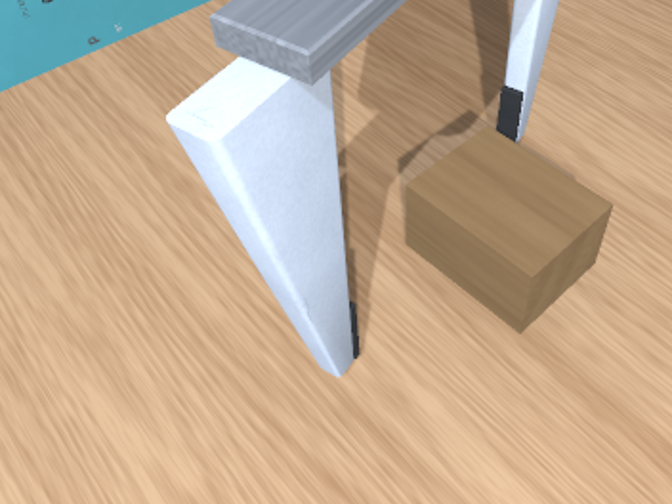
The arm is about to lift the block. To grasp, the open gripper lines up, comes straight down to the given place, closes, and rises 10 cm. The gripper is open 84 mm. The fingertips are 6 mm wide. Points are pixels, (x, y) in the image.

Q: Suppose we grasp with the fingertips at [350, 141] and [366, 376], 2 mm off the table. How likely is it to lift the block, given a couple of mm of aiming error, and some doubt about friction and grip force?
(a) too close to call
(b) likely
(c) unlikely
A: c
